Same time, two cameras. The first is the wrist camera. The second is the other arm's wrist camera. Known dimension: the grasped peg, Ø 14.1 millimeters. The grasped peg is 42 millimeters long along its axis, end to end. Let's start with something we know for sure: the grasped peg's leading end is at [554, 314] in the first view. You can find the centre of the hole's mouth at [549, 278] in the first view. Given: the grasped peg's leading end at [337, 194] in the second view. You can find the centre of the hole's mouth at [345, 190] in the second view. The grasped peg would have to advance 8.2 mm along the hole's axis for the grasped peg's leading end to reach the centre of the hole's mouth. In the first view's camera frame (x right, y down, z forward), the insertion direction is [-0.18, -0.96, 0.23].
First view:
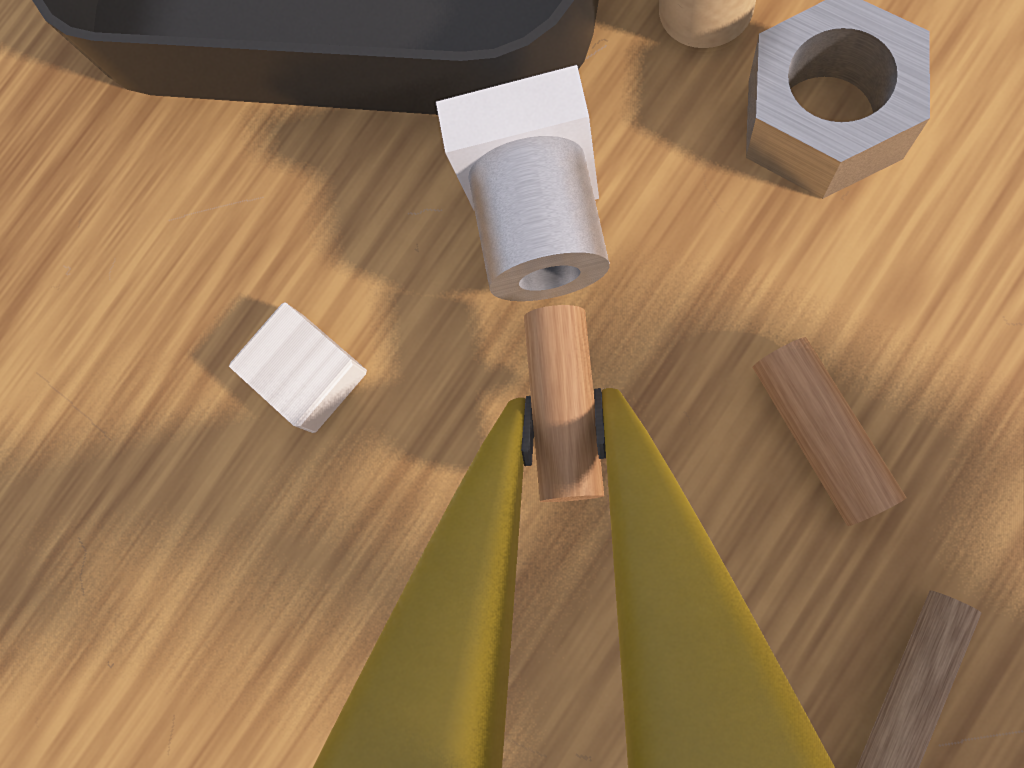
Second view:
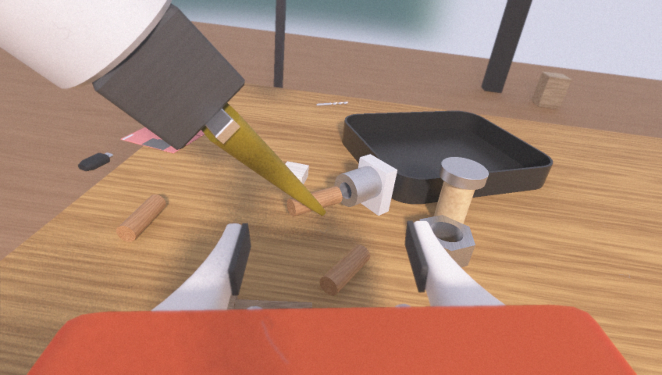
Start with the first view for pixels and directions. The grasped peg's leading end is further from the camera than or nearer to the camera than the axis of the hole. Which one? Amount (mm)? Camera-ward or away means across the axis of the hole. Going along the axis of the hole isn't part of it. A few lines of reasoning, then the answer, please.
The first view: tip at [554, 314], hole at [549, 278]
The second view: tip at [337, 194], hole at [345, 190]
Let g be the gap along the axis, d the offset away from the first view's camera, and s the offset to the right in the first view
s ≈ -0.6 mm
In the first view it looks 8.3 mm out along the axis: 0.94 g + 0.34 d = 8.3
In the second view it looks 0.7 mm across the axis (down is positive): 0.72 d + 0.69 s = 0.7
Solving: g = 8.3 mm, d = 1.5 mm
Answer: 1.5 mm further

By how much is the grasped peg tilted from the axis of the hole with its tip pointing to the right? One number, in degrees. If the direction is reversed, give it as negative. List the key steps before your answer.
Tip at [554, 314]
30 mm back along its center line: [566, 444]
If it were straight, that would be at [580, 442]
The difference has a component of 14.4 px to the left
At about 4.54 px/mm, that's 14.4 / 4.54 = 3.2 mm
Its tail end leans asin(3.2 / 30) = 6° that way, so its tip points to the right
Answer: 6

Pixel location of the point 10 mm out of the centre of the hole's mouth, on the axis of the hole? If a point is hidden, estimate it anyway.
[558, 319]

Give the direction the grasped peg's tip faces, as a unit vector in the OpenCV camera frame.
[-0.08, -0.97, 0.21]

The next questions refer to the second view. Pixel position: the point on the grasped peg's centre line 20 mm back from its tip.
[316, 200]

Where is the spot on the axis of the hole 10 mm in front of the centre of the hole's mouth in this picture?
[336, 194]

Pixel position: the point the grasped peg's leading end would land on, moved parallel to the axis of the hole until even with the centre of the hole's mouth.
[344, 191]

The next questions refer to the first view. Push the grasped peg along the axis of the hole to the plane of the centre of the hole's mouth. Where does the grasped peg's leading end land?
[547, 281]

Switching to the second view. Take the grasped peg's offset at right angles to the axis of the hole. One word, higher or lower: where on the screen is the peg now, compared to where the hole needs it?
lower

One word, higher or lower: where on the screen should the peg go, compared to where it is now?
higher
